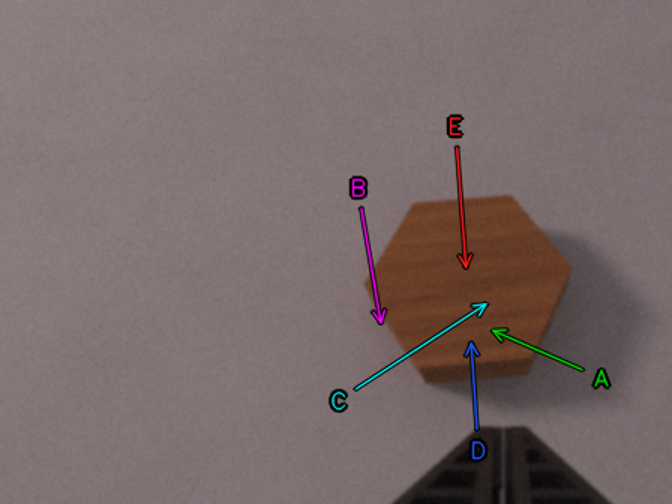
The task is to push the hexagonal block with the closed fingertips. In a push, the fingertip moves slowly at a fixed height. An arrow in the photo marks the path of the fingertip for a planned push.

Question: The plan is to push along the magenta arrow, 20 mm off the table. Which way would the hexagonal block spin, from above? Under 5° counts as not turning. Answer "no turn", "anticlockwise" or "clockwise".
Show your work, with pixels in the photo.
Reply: The push goes from (361, 208) to (380, 322).
In the photo, it goes mostly down.
The center of mass is at (469, 286). Projected to the push's height, it's at (468, 279).
The push's line passes left of the center of mass.
Pushing down, left of the center of mass, turns it counterclockwise.
Answer: anticlockwise
